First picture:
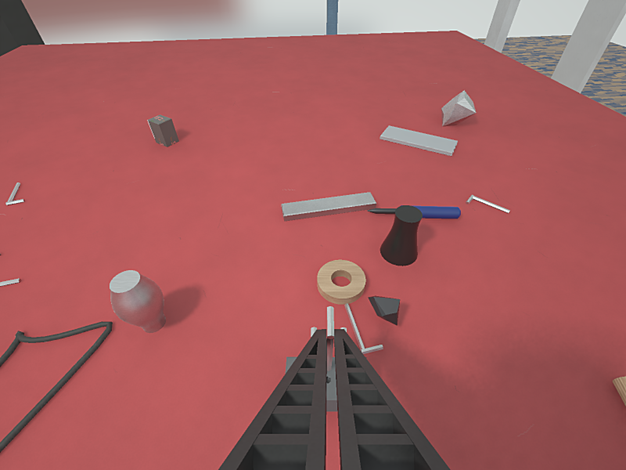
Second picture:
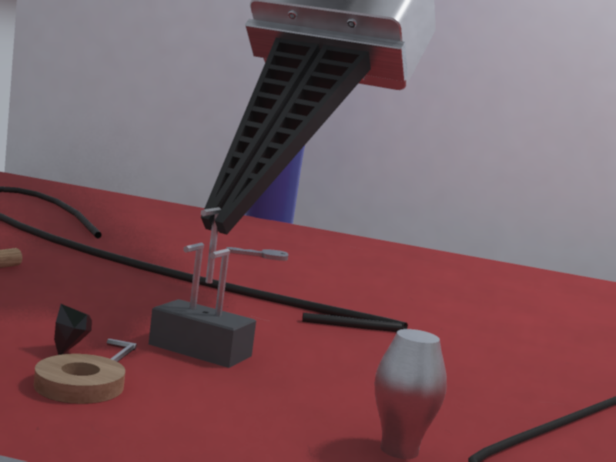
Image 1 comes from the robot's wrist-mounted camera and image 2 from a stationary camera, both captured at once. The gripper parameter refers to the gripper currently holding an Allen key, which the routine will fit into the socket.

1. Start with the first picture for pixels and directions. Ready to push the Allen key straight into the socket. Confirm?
Yes. It's lined up and straight, so push it straight in.
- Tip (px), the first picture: (328, 368)
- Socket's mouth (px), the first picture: (327, 379)
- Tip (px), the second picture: (208, 282)
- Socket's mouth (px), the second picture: (205, 312)
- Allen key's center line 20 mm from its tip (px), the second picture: (213, 240)
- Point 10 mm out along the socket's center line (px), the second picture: (207, 291)
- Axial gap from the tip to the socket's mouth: 14.0 mm
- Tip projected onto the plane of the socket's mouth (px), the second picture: (205, 312)
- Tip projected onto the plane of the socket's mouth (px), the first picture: (327, 379)
